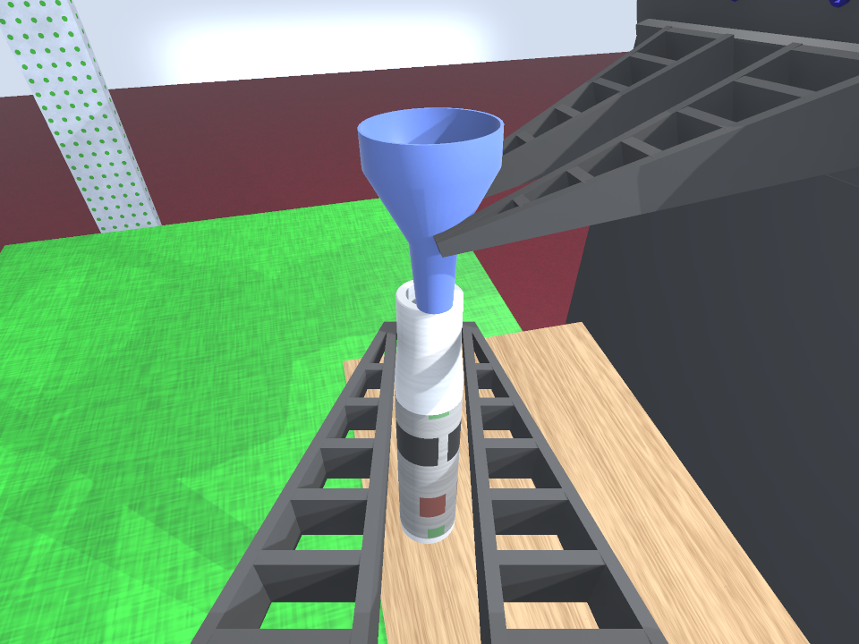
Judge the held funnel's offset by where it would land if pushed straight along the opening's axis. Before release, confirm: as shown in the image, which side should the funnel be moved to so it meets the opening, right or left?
Left

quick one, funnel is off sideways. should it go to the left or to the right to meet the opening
to the left

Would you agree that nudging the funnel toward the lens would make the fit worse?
Yes

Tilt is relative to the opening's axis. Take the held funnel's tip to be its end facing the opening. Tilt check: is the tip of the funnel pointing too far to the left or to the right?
right

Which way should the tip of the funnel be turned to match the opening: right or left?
Left
